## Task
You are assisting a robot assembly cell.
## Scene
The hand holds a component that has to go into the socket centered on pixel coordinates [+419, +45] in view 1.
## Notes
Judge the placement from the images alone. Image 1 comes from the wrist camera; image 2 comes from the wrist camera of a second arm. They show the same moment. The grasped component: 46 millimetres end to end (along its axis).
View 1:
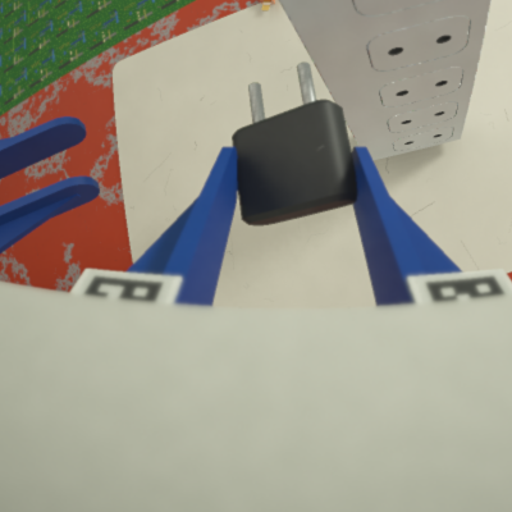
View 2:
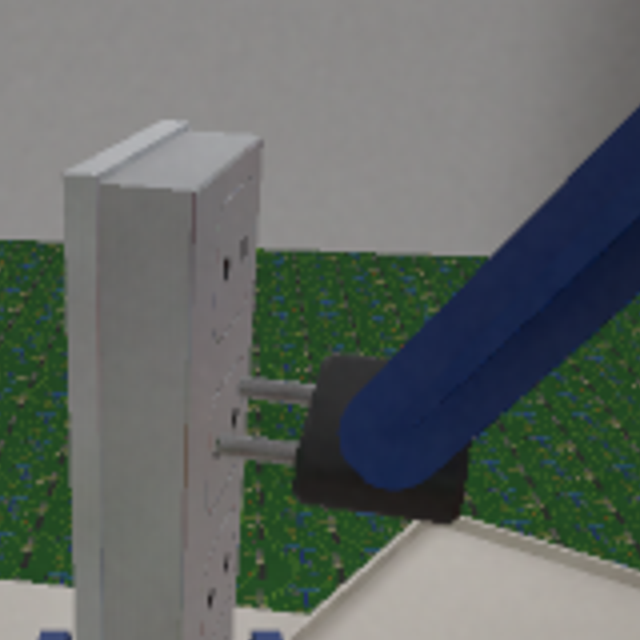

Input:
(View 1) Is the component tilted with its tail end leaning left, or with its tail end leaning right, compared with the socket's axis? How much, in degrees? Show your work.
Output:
Tip at [278, 74]
30 mm back along its center line: [291, 162]
If it were straight, that would be at [291, 162]
The difference has a component of 0.0 px right
At about 3.25 px/mm, that's 0.0 / 3.25 = 0.0 mm
Its tail end leans asin(0.0 / 30) = 0° that way
Answer: 0°

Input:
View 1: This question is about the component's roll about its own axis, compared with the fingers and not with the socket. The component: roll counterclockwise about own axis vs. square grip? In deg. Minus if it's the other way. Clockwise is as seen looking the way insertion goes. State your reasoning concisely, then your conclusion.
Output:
Across its tip, its midline runs from [249, 86] to [308, 62]
Square in the fingers, that would run from [242, 79] to [313, 70]
So it's rolled about 30° counterclockwise
Answer: 30

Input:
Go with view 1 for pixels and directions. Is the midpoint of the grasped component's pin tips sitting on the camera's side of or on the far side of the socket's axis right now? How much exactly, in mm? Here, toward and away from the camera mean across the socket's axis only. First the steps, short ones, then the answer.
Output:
View 1: tip at [278, 74], socket at [419, 45]
View 2: tip at [229, 414], socket at [226, 432]
Let g be the gap along the axis, d the offset away from view 1's camera, and s the offset to the right in view 1
s ≈ -50.8 mm
In view 1 it looks -4.6 mm out along the axis: 0.9 g + 0.44 d + 0.07 s = -4.6
In view 2 it looks -3.6 mm across the axis (down is positive): 0.93 d - 0.37 s = -3.6
Solving: g = 10.6 mm, d = -24.1 mm
Answer: 24.1 mm to the camera's side

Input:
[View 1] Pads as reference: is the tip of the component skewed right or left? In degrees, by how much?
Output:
9° left

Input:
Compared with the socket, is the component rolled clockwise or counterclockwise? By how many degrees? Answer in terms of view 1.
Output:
15° counterclockwise

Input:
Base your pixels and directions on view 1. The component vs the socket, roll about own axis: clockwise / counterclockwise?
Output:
counterclockwise

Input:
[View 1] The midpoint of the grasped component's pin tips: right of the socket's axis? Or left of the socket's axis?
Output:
left

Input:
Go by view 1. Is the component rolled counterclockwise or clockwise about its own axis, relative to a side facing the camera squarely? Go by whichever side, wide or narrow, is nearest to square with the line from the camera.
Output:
counterclockwise

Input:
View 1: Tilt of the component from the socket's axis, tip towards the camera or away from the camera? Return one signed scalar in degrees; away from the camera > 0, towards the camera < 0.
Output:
0
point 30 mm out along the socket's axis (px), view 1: [441, 118]
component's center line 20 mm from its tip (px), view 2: [330, 427]
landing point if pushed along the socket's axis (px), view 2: [177, 408]
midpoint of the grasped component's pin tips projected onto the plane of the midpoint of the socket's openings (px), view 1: [273, 47]
